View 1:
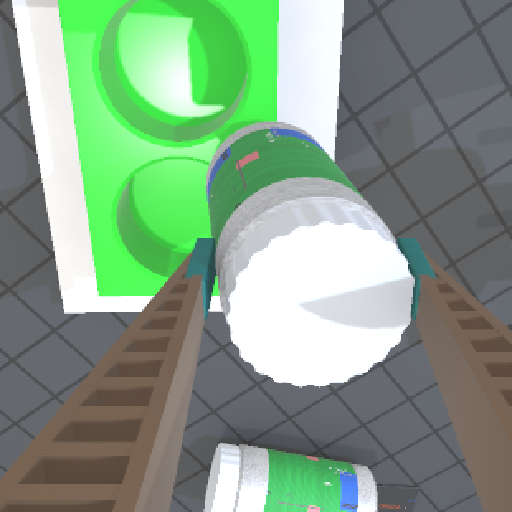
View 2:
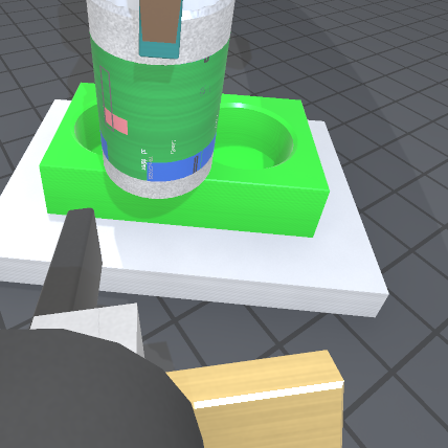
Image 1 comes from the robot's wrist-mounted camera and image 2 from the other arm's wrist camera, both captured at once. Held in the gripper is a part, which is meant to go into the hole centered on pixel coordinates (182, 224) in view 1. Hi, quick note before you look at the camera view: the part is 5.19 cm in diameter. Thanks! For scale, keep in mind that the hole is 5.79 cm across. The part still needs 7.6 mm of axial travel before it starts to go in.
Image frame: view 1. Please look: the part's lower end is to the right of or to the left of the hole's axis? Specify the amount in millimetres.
Right, 34 mm

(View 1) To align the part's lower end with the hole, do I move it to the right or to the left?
Left

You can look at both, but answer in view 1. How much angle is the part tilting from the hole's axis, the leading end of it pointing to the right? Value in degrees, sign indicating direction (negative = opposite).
-6

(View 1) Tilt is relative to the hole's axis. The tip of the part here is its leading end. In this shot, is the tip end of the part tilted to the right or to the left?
It's tilted to the left.

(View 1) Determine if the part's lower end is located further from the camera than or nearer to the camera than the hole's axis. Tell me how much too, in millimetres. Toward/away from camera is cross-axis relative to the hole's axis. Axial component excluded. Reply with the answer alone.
Nearer, 26 mm

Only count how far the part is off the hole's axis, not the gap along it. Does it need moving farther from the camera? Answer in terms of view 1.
Yes.
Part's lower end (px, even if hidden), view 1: (268, 182)
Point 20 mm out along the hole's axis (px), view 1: (177, 243)
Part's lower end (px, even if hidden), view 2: (157, 158)
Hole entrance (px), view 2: (126, 122)
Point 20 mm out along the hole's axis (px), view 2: (125, 92)
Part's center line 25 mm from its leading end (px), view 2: (158, 119)
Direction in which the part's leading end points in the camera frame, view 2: [-0.03, 0.74, 0.67]
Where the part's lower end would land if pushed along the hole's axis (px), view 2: (157, 170)
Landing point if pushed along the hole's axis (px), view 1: (268, 176)
